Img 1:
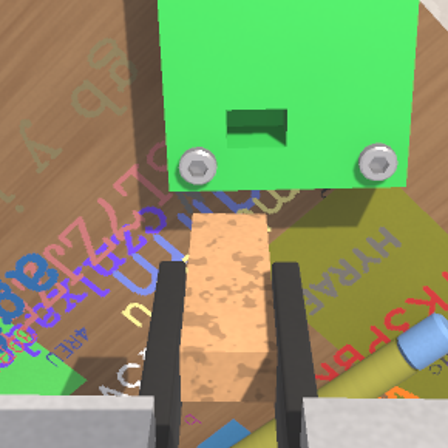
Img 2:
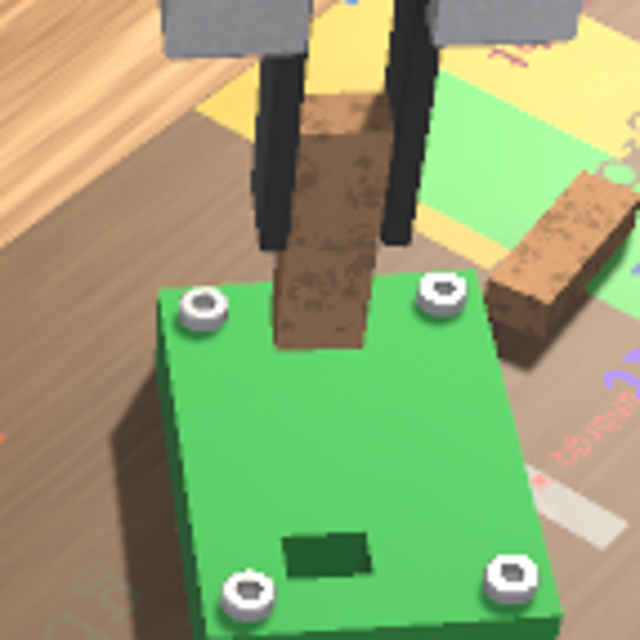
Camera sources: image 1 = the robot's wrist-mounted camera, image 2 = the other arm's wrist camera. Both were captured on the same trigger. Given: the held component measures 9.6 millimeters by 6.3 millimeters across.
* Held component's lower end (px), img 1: (229, 234)
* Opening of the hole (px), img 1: (256, 128)
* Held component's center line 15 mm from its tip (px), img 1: (228, 301)
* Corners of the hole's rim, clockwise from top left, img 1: (225, 110), (287, 108), (286, 147), (227, 148)
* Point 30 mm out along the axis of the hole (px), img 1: (262, 212)
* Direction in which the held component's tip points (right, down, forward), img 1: [0.01, -0.39, 0.92]
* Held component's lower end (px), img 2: (316, 330)
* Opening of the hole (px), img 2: (327, 555)
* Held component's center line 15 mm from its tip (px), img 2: (329, 217)
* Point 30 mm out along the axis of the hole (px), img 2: (353, 368)
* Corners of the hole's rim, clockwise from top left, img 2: (280, 536), (365, 531), (374, 574), (287, 580)
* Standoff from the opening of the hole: 3.57 cm
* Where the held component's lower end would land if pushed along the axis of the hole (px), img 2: (289, 557)
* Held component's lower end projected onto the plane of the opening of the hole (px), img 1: (230, 129)

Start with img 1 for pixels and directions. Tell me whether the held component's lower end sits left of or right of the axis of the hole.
Left

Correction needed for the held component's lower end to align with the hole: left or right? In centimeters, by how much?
0.47 cm right

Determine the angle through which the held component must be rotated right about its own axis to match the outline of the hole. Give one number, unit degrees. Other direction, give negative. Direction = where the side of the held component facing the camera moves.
-2

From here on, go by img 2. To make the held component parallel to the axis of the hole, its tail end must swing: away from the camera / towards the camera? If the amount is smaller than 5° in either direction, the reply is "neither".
neither

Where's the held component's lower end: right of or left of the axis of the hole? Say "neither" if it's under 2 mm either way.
Left

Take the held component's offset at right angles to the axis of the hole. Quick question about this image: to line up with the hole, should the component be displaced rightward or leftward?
It should be displaced rightward.
